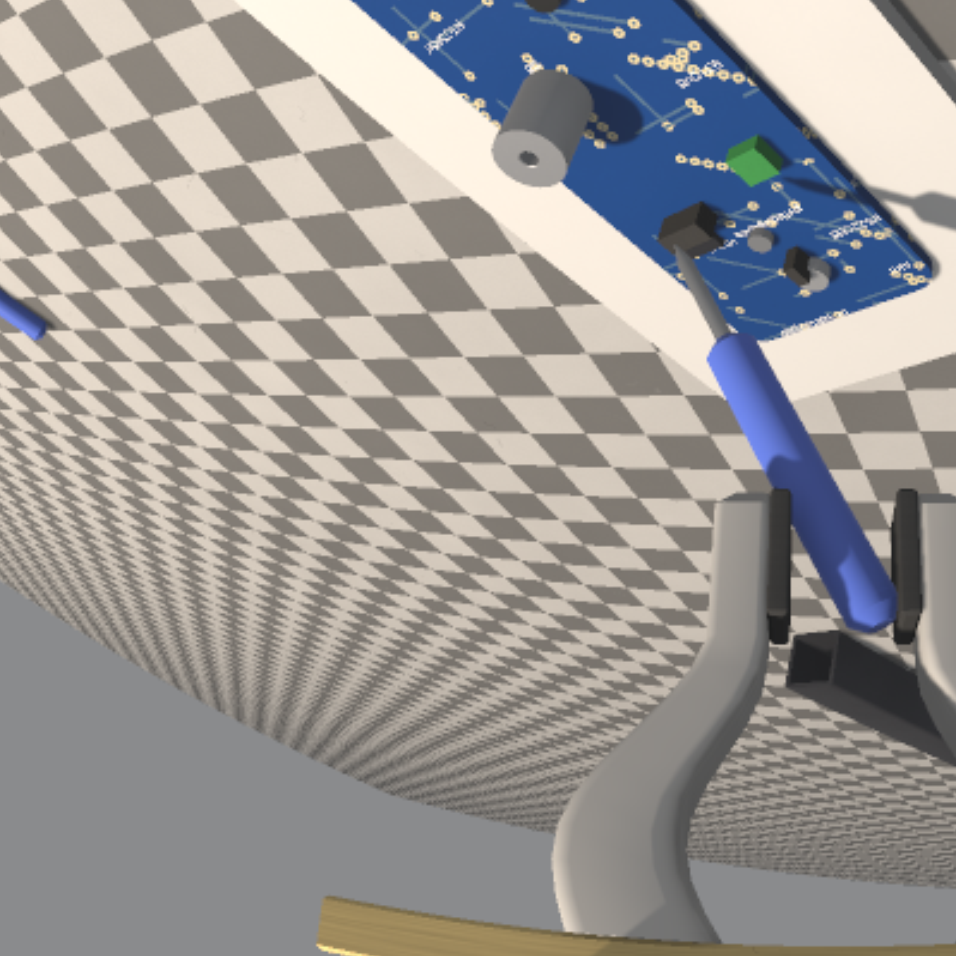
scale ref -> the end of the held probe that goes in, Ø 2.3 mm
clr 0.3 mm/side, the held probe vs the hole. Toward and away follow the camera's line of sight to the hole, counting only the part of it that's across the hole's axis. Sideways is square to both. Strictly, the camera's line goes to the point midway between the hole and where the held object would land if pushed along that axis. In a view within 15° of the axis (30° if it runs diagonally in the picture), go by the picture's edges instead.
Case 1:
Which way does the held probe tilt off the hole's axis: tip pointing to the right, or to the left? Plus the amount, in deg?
Left, 33 degrees
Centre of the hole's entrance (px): (528, 159)
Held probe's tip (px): (675, 245)
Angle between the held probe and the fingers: 27 degrees
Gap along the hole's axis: 6 mm
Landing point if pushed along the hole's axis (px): (685, 212)
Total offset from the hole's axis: 24 mm
